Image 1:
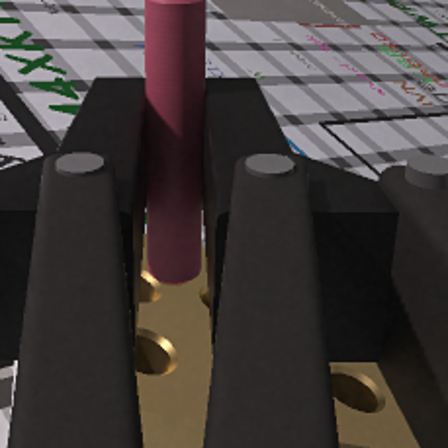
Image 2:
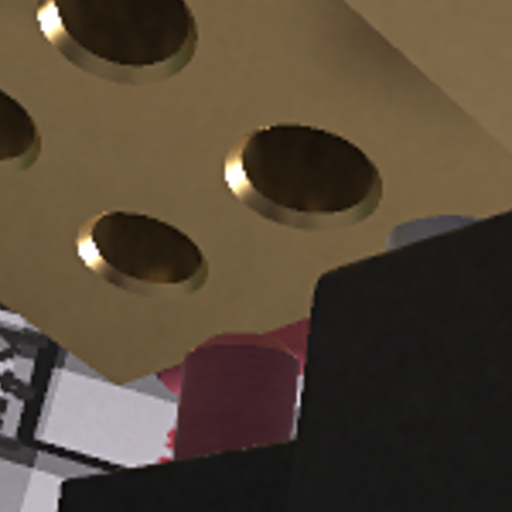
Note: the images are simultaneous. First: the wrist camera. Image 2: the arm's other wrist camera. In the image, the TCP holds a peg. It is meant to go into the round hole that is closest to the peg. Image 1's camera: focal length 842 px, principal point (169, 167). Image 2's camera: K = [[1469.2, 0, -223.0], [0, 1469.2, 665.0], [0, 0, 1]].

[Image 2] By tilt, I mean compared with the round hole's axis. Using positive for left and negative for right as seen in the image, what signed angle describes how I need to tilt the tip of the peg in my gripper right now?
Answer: -14°
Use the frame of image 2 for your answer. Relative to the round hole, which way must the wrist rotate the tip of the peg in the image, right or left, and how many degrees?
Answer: Right, 14 degrees
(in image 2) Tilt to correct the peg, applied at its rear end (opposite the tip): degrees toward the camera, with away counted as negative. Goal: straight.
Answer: 12°
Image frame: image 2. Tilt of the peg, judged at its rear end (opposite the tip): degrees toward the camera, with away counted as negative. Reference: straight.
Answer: -12°
